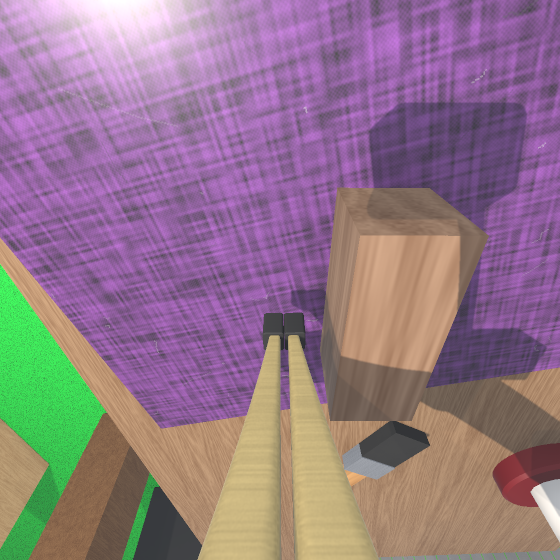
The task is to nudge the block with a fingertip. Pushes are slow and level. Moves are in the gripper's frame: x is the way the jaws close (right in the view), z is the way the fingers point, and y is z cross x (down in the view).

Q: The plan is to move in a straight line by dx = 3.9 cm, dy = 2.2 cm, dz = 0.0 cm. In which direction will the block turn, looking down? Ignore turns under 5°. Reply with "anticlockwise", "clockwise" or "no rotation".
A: anticlockwise

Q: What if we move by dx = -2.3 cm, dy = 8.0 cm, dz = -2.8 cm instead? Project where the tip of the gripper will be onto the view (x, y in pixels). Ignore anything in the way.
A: (247, 456)
